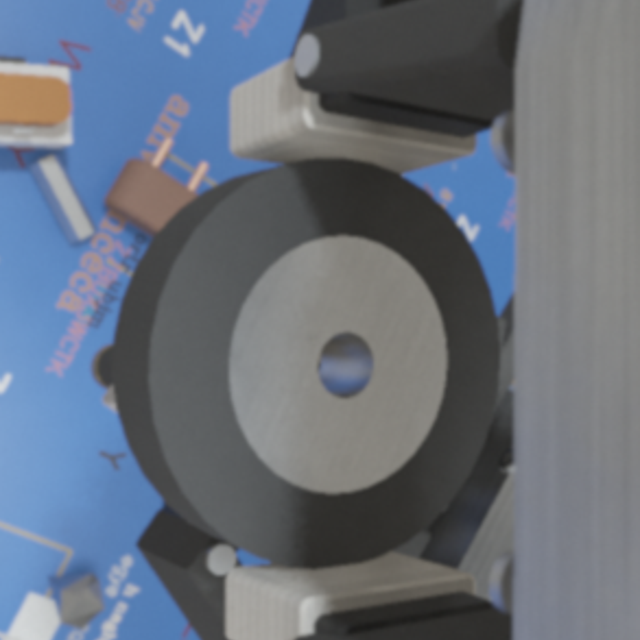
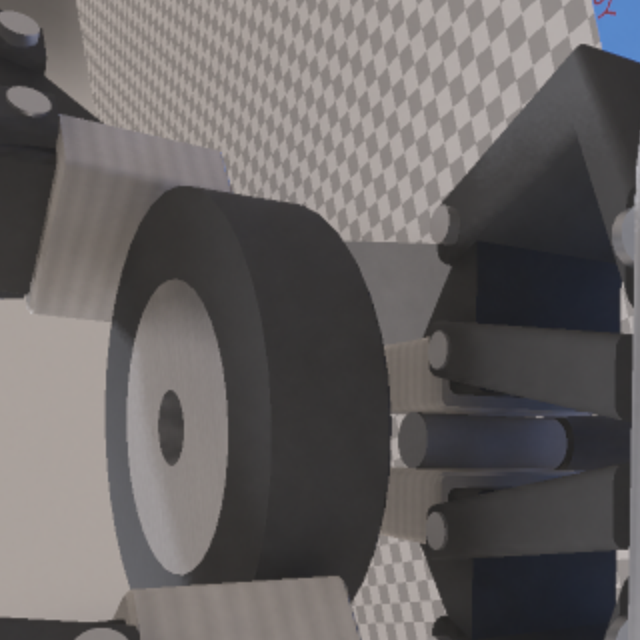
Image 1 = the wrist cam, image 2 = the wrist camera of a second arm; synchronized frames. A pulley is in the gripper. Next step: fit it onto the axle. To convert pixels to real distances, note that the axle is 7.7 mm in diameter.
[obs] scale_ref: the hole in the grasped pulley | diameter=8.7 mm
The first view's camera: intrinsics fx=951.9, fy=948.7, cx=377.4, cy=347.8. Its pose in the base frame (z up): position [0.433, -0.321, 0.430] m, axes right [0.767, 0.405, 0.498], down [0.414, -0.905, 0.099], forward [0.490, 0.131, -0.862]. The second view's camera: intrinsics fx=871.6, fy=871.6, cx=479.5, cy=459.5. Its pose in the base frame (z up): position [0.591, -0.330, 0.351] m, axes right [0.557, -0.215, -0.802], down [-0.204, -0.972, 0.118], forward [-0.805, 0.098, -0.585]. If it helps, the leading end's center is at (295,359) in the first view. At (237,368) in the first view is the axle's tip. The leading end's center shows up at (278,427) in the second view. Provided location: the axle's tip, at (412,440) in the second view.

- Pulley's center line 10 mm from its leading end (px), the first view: (332,363)
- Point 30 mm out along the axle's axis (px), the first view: (337,369)
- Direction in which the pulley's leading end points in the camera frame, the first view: [-0.57, -0.05, 0.82]
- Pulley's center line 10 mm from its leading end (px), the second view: (199,427)
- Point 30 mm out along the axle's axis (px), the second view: (189,433)
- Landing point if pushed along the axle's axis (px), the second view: (408,432)
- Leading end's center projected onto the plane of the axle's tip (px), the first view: (237,359)
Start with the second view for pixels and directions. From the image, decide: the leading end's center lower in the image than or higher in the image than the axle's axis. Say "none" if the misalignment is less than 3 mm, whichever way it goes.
none
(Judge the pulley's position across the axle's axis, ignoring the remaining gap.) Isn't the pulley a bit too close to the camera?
No
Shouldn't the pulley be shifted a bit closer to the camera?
Yes
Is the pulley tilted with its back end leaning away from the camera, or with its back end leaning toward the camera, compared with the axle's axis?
Toward
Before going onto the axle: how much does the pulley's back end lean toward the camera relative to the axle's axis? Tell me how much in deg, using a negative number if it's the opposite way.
3
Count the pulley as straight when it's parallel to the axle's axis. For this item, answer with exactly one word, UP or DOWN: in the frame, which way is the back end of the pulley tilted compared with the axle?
DOWN
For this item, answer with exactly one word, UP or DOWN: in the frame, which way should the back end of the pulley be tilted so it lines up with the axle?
UP
